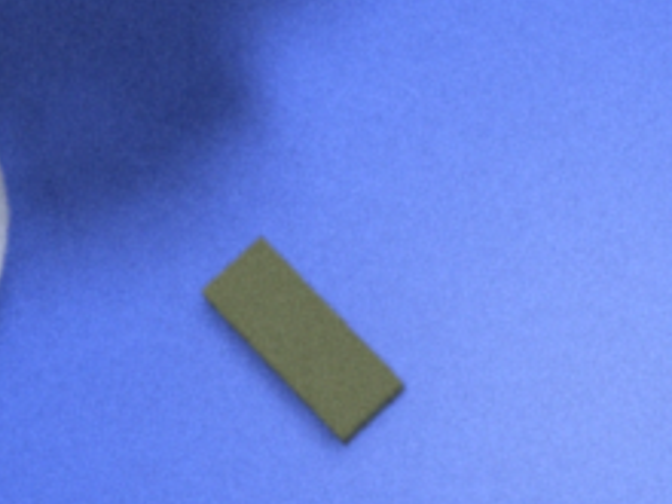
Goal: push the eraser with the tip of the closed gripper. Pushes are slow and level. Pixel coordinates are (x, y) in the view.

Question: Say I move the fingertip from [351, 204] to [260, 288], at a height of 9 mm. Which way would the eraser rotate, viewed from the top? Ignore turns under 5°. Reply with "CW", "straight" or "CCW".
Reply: CCW
